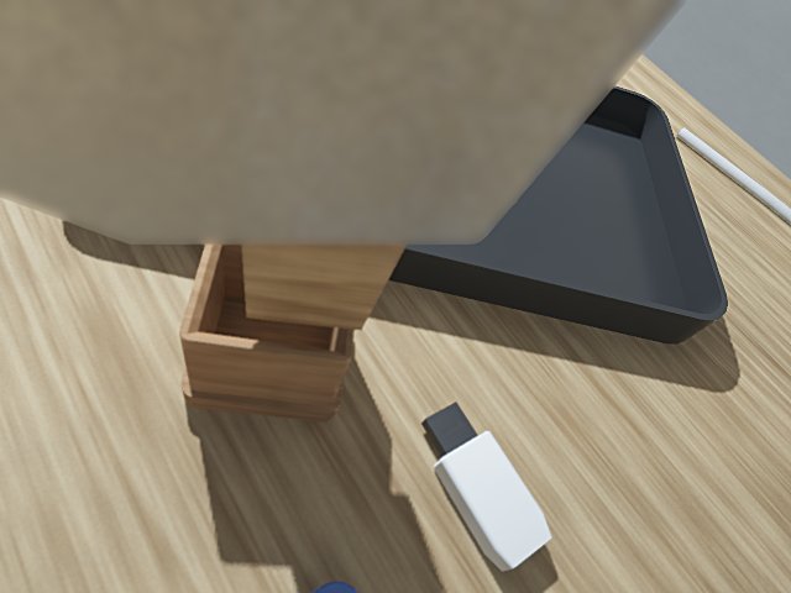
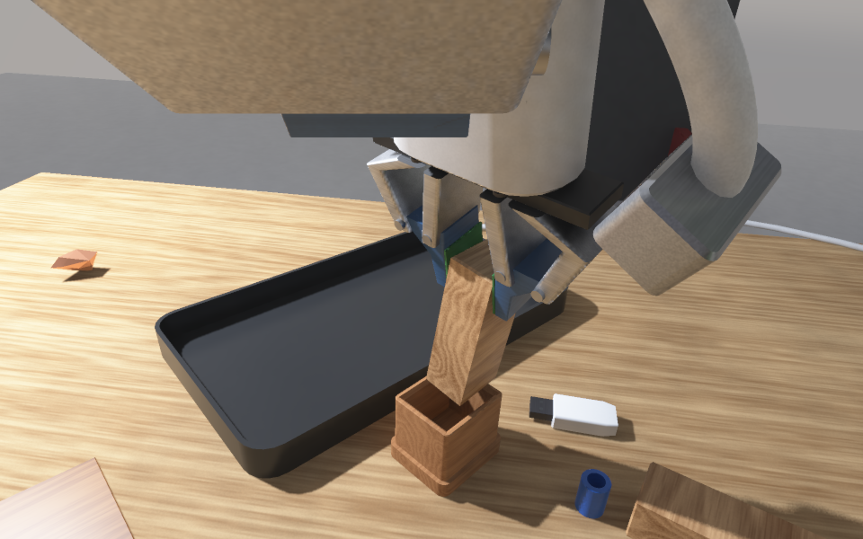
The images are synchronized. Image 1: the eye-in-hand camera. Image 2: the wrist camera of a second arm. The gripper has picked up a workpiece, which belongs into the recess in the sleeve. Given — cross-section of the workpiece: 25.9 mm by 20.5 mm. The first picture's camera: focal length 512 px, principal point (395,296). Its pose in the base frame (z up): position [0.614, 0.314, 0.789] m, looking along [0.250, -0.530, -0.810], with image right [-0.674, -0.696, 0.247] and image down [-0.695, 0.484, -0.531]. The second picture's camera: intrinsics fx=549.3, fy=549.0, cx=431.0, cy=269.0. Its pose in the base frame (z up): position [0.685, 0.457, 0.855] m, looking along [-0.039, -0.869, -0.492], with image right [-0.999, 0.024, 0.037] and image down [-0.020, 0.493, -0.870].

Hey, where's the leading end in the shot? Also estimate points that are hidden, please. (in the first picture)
(309,284)
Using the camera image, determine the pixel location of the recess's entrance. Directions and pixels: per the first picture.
(278,291)
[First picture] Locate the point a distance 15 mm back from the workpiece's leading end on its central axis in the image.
(315,255)
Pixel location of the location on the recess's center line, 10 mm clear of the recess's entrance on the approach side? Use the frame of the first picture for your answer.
(281,267)
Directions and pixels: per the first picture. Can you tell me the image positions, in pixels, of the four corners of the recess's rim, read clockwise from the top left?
(222,237), (347,259), (338,348), (197,328)
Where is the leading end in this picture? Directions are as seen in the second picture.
(461,379)
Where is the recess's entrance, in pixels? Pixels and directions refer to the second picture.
(449,395)
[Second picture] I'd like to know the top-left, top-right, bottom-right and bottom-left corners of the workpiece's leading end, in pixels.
(428,380), (462,355), (492,378), (459,405)
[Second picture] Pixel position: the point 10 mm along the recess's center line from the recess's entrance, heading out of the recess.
(450,378)
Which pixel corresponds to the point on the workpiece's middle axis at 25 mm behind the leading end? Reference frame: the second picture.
(471,340)
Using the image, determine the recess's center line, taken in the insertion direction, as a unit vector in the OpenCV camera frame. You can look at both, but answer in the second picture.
[-0.04, 0.87, 0.49]
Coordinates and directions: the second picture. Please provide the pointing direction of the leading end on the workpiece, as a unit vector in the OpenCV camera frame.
[-0.14, 0.80, 0.58]
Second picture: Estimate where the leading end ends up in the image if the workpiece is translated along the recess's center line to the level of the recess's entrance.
(460,388)
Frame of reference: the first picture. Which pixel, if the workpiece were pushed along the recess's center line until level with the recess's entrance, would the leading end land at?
(307,297)
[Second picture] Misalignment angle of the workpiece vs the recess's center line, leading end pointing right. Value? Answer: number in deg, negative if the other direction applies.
-7
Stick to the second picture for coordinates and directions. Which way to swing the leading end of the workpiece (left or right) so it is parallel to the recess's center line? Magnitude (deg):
7° right
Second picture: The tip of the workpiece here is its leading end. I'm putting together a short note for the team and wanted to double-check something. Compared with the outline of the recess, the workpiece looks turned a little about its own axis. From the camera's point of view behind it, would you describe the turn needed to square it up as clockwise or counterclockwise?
Clockwise
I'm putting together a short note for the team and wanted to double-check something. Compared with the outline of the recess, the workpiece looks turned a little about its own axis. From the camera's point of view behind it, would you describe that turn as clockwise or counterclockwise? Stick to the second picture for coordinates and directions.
Counterclockwise
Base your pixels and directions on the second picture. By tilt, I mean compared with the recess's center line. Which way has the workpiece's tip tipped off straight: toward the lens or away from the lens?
Away from the lens, by 6°.
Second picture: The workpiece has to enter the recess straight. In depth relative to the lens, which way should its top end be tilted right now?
Away from the lens
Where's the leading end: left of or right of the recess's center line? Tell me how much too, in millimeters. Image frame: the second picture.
4.8 mm right
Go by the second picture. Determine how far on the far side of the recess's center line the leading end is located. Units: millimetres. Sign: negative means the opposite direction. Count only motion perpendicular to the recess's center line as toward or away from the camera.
+5.2
